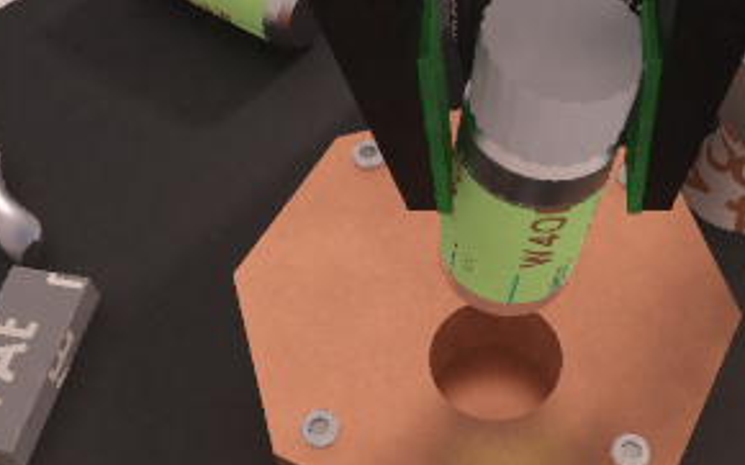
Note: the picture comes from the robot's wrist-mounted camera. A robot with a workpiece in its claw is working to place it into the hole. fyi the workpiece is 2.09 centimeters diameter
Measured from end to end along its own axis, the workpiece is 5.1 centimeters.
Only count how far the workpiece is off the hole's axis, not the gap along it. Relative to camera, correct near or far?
Near
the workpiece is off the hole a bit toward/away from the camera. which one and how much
away, 5 mm
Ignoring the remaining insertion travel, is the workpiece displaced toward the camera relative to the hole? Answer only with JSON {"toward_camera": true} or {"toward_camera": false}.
{"toward_camera": false}
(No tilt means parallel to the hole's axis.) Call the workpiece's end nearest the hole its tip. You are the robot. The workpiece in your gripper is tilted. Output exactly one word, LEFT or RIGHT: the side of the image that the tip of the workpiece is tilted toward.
LEFT
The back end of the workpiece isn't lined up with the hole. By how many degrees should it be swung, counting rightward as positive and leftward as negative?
-6°
